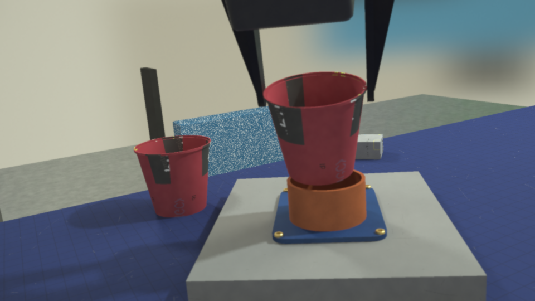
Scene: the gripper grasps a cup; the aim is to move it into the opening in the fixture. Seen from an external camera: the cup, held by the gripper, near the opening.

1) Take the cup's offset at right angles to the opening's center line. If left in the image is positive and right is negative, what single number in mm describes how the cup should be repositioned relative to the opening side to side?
-3.4 mm

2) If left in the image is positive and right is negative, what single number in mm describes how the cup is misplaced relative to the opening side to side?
+3.4 mm

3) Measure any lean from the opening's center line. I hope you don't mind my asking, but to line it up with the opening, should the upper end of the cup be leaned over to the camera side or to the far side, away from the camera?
Far side

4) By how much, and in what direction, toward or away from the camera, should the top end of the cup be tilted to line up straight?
12° away from the camera
